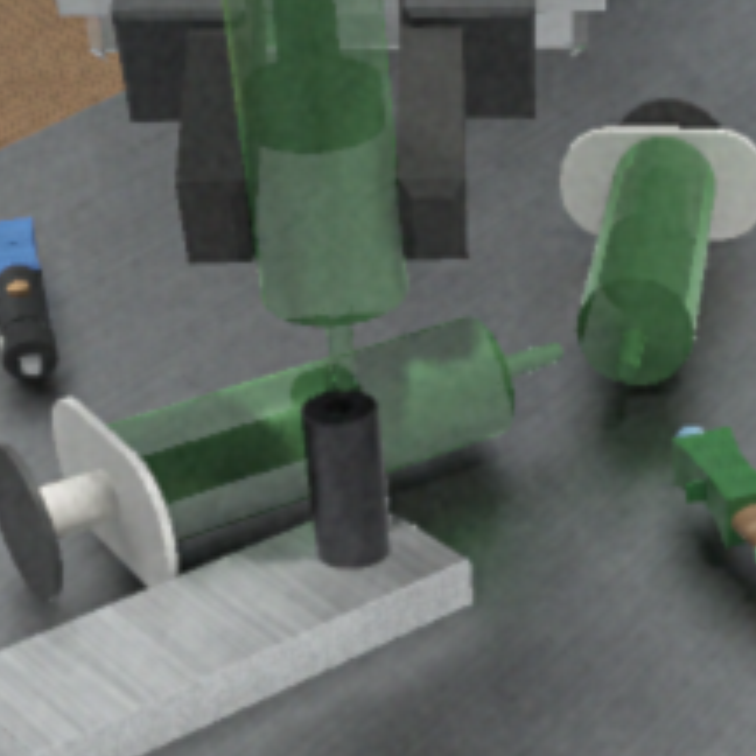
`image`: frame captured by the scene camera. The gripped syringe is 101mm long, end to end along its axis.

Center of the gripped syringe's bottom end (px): [345, 384]
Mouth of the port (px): [339, 406]
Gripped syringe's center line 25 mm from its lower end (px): [328, 234]
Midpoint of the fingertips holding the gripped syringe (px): [324, 230]
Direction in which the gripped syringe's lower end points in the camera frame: [0.01, 0.80, 0.61]
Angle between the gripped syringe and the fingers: 75°
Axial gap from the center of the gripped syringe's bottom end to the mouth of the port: 4 mm
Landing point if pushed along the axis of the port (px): [347, 405]
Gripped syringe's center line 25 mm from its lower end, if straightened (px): [329, 229]
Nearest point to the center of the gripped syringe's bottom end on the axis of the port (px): [337, 385]
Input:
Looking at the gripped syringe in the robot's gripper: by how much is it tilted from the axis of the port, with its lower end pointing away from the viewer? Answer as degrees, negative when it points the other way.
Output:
+4
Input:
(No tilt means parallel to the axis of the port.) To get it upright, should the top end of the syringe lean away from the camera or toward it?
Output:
away
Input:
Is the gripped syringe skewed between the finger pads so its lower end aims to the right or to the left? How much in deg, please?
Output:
Right, 2°
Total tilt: 4°
